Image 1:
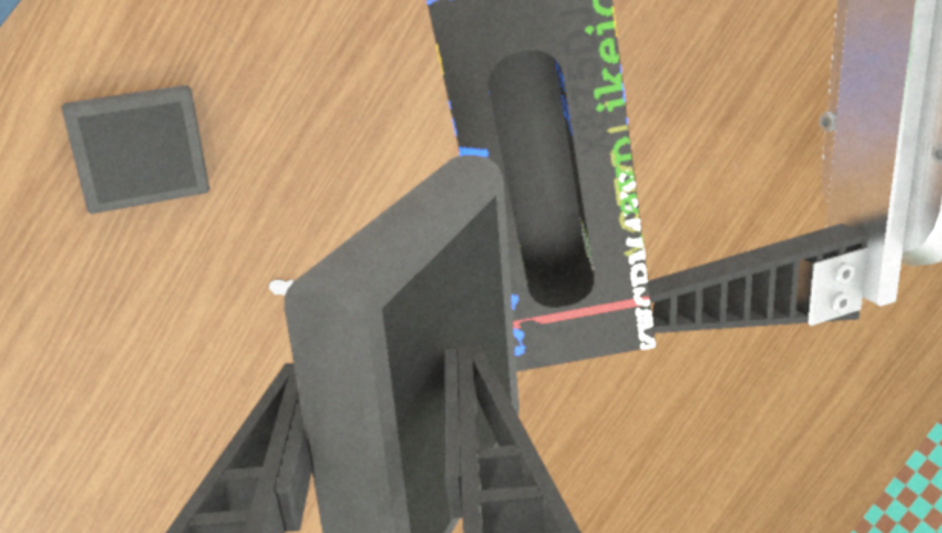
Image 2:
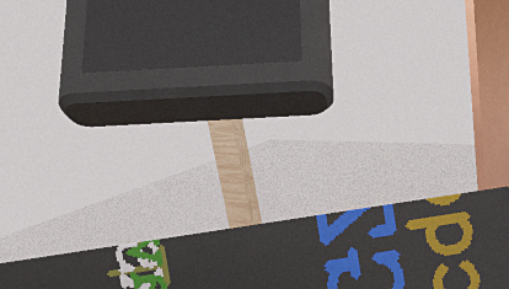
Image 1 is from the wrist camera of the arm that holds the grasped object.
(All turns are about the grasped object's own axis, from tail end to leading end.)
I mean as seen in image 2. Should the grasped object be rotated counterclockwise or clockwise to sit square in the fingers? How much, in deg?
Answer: clockwise, 1 degree

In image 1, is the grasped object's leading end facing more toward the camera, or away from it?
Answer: away

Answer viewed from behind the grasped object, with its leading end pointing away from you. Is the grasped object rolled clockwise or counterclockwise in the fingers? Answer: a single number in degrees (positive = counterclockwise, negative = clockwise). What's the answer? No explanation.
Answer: -1
